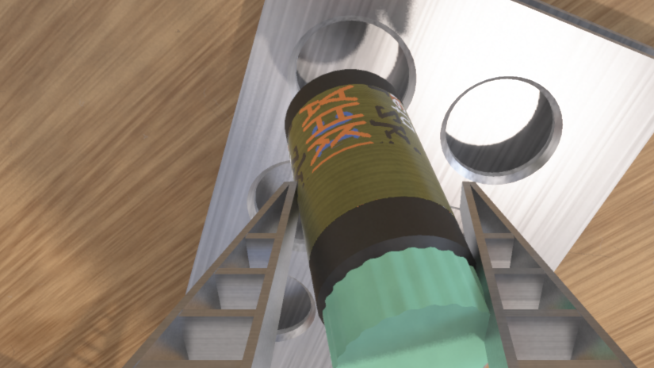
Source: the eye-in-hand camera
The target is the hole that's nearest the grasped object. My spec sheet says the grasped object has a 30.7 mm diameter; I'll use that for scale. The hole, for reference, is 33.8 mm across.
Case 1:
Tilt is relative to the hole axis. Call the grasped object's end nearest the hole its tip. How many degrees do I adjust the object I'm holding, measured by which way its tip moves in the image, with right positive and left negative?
14°
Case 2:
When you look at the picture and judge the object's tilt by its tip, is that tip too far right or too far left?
The tip is too far left.
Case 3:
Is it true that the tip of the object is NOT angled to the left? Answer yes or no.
no
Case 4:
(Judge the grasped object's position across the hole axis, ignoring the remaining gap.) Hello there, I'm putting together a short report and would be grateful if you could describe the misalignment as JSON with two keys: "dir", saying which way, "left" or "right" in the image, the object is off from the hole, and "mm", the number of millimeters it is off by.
{"dir": "left", "mm": 1.1}
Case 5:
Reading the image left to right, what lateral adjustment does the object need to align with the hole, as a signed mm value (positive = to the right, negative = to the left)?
+1.1 mm
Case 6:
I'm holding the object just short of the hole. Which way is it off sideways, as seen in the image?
Left.
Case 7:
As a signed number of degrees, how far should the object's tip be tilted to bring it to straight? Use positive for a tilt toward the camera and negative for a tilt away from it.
-7°
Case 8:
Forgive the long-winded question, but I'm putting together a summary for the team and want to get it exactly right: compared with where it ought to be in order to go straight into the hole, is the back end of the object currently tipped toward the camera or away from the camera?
Away
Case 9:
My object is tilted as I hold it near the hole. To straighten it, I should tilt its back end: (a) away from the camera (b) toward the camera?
b
